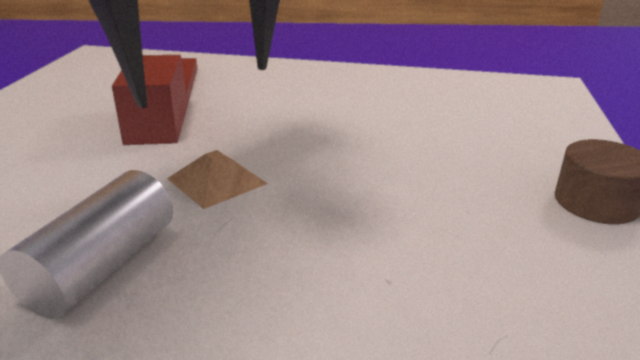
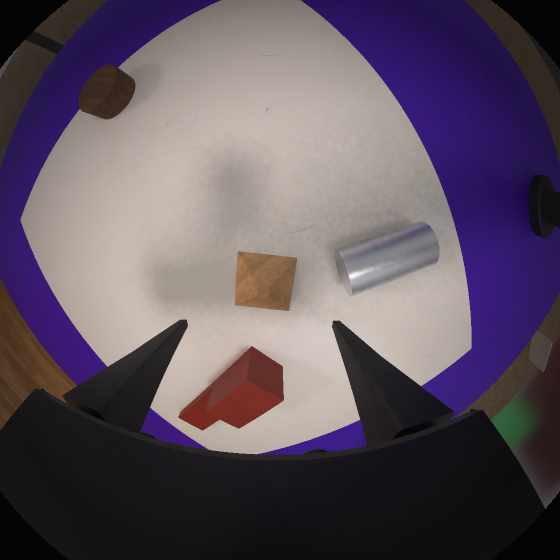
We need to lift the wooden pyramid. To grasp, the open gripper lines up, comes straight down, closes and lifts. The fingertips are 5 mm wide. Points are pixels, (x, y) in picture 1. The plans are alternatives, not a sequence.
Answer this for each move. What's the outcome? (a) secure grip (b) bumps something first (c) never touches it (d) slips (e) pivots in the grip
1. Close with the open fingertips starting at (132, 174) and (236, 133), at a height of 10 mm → c
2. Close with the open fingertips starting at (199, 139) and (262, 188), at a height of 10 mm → d
